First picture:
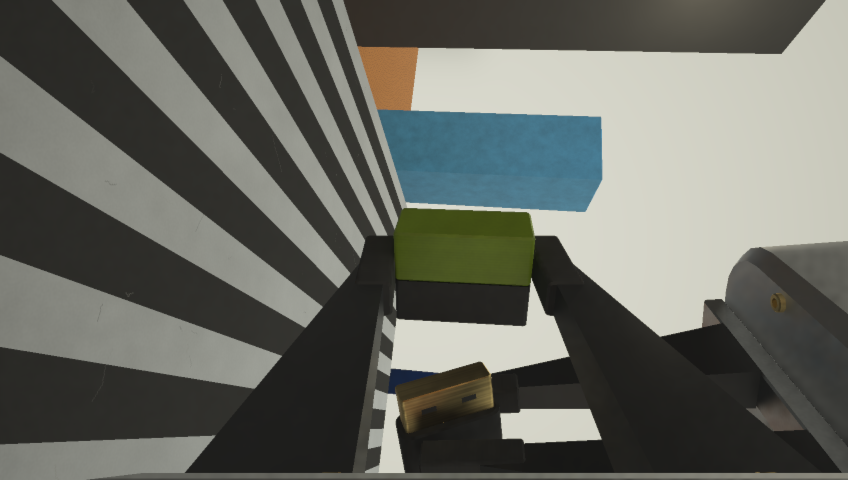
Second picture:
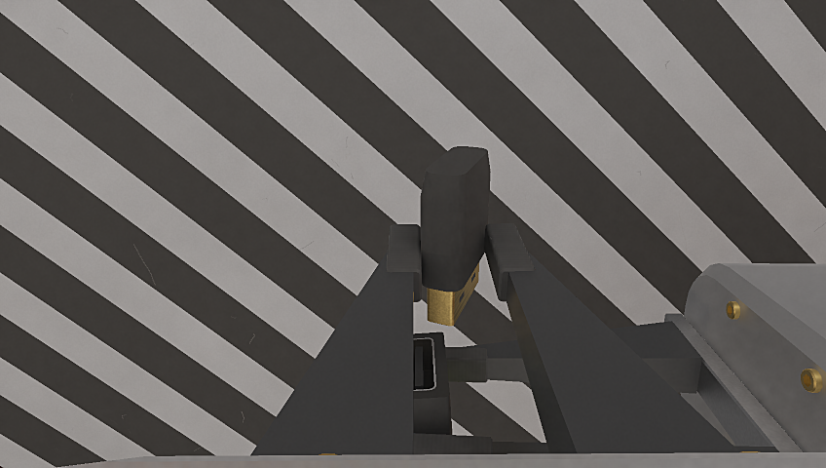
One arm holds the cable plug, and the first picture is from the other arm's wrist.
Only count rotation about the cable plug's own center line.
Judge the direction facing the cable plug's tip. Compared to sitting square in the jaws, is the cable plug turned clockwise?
No
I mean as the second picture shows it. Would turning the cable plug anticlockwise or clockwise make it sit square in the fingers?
Anticlockwise
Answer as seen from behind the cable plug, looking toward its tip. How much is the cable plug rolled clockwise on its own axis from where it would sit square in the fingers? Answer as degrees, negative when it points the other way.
+22
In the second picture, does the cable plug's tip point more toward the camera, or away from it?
Away
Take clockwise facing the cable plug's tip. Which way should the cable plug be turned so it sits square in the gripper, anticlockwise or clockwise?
Clockwise
